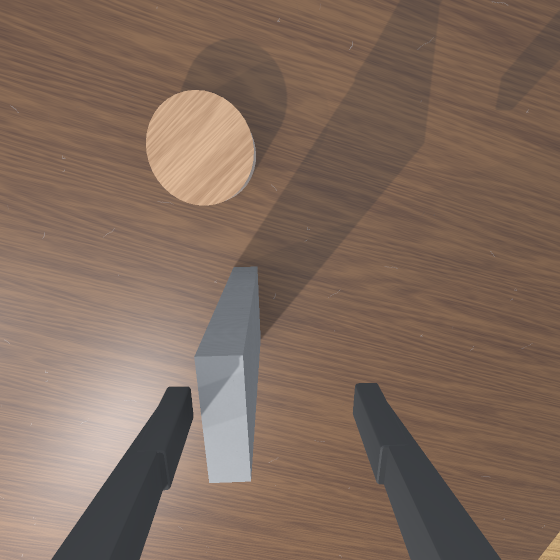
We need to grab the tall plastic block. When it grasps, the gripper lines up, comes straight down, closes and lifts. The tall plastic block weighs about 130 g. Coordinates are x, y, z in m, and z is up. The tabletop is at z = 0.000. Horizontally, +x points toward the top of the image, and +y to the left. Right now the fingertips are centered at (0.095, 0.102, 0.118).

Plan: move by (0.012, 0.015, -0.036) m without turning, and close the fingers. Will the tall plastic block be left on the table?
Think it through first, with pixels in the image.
Open fingertips: (178, 338) and (310, 336)
Their height above the table: 0.082 m
Way in: clear.
The fingers overlap it by 0.044 m from their tips.
Width at the pads: 0.019 m
Once gripped, the pads press on it head-on.
Weight: about 130 g
Center of mass: (239, 345), 0.016 m horizontally from the middle of where it's gripped
The pads can hold that.
Answer: No.

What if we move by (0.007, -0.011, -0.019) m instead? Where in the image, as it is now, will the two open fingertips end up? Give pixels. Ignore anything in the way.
(224, 362) and (368, 360)

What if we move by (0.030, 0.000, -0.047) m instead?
(208, 297) and (335, 296)

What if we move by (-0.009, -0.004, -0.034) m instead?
(216, 373) and (343, 371)

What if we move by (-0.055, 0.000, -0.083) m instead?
(226, 387) and (319, 385)
